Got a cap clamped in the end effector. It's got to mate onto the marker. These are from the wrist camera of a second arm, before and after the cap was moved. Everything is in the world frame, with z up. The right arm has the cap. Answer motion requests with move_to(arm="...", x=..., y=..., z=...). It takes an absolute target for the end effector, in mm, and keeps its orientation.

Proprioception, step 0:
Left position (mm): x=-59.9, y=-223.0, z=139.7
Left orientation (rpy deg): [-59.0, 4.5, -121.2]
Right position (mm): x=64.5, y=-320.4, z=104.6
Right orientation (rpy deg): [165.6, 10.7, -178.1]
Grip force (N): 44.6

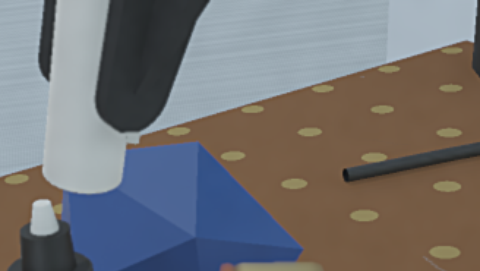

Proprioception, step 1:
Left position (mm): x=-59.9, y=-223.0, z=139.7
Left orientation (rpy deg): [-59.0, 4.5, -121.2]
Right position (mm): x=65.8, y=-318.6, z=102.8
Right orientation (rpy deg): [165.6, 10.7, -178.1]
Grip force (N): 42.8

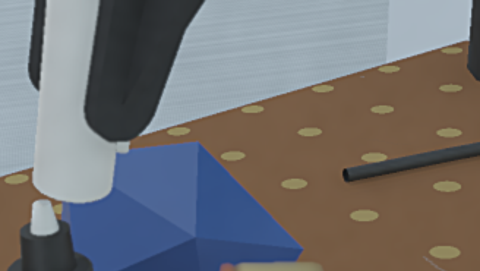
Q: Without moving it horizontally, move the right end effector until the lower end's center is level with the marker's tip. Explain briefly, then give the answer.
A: Now at x=65.8, y=-318.6, z=102.8
Move by x=0.0, y=0.0, z=-1.8
x: 65.8 + 0.0 = 65.8
y: -318.6 + 0.0 = -318.6
z: 102.8 - 1.8 = 101.0
Final answer: move_to(arm="right", x=65.8, y=-318.6, z=101.0)
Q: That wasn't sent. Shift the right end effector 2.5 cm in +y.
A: move_to(arm="right", x=65.8, y=-293.6, z=102.8)
